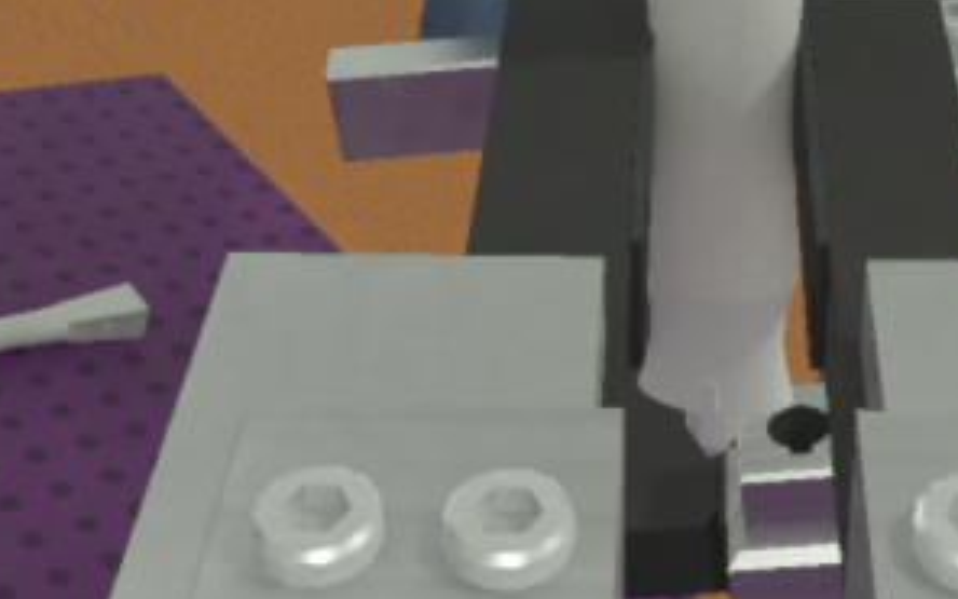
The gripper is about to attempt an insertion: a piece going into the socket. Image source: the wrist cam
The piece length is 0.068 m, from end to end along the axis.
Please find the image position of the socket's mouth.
(799, 426)
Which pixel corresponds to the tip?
(714, 443)
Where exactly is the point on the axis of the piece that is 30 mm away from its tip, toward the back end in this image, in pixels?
(722, 107)
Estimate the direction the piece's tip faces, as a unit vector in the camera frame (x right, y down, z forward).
[-0.01, 0.90, 0.43]
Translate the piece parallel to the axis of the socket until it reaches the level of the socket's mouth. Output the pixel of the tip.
(714, 446)
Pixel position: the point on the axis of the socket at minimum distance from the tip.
(798, 423)
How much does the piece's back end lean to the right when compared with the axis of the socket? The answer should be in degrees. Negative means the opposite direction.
6
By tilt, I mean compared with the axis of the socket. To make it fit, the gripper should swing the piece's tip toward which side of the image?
Right
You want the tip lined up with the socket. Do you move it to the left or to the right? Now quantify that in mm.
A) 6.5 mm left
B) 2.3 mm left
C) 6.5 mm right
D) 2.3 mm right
C
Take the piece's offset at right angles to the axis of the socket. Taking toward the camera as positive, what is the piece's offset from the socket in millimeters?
1.2 mm
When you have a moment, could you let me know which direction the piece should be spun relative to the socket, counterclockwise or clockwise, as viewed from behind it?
Counterclockwise
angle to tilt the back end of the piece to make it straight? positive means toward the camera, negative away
-4°
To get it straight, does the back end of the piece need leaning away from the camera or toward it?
Away from the camera
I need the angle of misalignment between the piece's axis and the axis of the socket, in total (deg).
8°
